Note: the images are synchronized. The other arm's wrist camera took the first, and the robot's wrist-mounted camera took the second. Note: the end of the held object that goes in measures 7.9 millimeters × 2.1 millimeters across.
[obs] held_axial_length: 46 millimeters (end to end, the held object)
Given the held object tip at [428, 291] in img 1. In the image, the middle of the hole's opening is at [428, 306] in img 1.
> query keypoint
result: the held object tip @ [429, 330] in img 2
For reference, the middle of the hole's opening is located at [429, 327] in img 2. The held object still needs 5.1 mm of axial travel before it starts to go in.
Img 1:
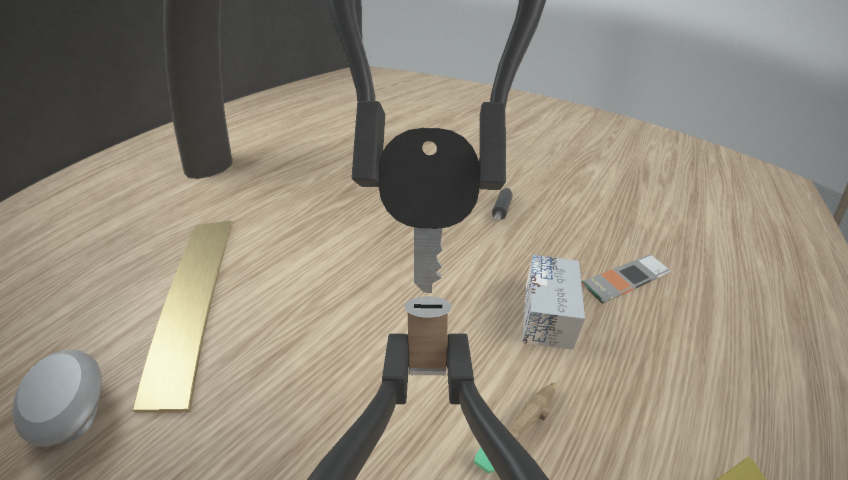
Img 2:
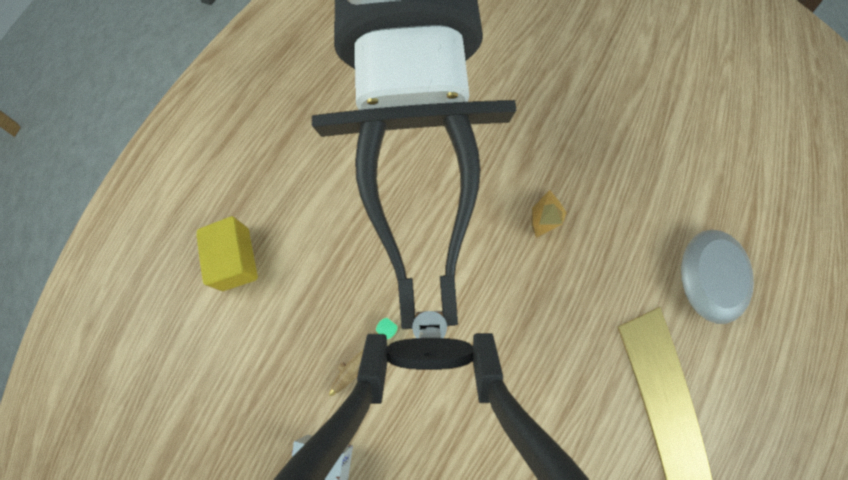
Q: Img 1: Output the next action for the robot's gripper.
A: Twist the held object 2° counterclockwise, as seen from its tail end. Then slide it straight in.

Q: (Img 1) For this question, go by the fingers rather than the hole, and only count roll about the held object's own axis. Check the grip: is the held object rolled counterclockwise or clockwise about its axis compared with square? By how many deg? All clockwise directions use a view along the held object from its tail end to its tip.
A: 0°
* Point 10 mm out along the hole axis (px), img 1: [428, 275]
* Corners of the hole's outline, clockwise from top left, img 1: [414, 304], [442, 304], [442, 308], [413, 308]
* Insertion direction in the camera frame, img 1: [0.00, 0.96, 0.28]
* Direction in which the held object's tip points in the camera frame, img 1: [-0.01, 0.96, 0.28]
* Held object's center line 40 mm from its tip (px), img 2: [430, 358]
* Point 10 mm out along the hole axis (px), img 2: [430, 333]
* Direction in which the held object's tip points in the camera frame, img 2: [0.00, 0.03, 1.00]
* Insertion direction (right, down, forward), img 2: [-0.01, 0.03, 1.00]
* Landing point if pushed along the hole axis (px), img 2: [429, 327]
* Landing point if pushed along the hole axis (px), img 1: [428, 306]

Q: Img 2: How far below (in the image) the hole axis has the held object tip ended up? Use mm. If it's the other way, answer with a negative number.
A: -0.2
